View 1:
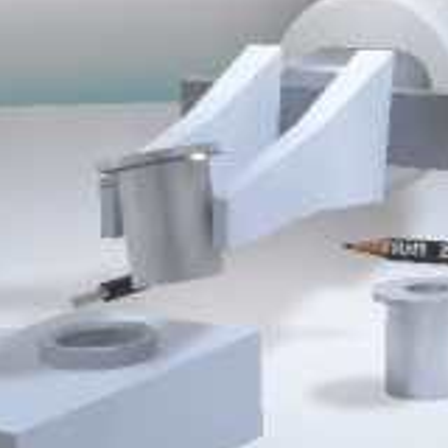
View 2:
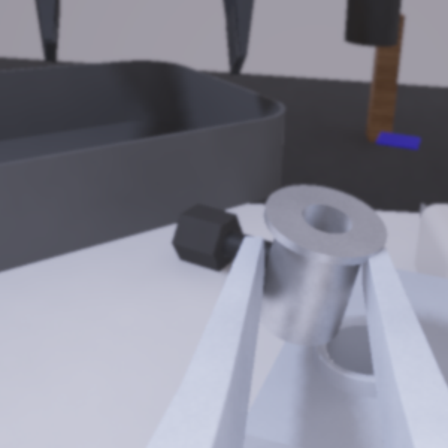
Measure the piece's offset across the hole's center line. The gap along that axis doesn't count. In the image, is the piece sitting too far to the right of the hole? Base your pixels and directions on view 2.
No
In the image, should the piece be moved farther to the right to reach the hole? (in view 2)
Yes
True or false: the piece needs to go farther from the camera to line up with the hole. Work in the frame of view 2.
True
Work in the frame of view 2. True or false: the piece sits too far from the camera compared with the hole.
False
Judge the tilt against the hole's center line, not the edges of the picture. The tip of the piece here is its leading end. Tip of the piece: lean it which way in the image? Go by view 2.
Right
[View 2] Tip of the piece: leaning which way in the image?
Left
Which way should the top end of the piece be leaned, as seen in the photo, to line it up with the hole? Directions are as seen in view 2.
Left
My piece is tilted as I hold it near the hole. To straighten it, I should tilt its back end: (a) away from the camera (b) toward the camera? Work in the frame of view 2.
a
